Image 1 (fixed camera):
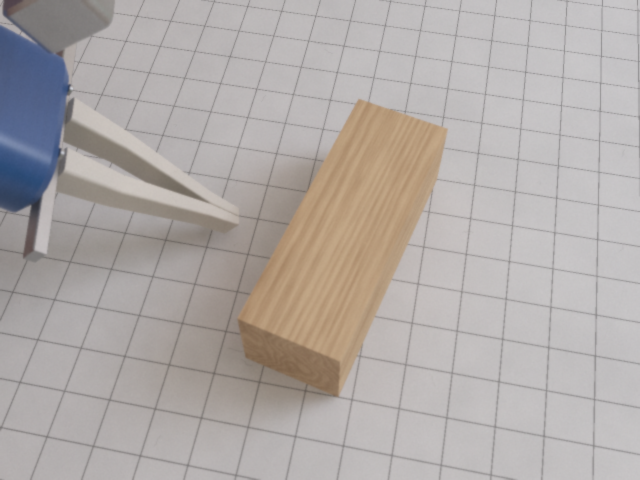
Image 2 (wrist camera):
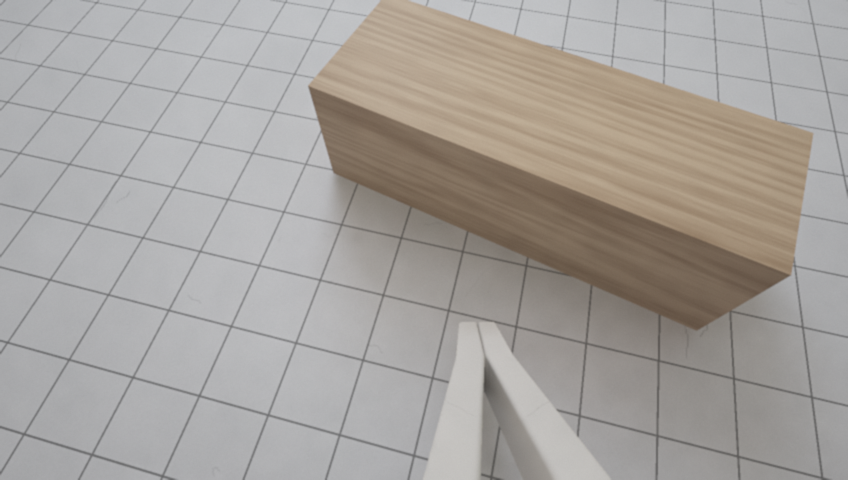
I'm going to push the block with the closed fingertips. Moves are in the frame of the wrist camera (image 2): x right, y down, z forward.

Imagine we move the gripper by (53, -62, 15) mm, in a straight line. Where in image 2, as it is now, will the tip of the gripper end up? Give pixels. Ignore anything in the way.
(637, 135)

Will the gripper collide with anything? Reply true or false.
true

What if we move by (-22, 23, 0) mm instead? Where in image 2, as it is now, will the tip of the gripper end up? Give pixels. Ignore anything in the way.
(400, 419)

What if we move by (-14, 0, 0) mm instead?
(429, 340)

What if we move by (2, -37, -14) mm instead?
(492, 206)
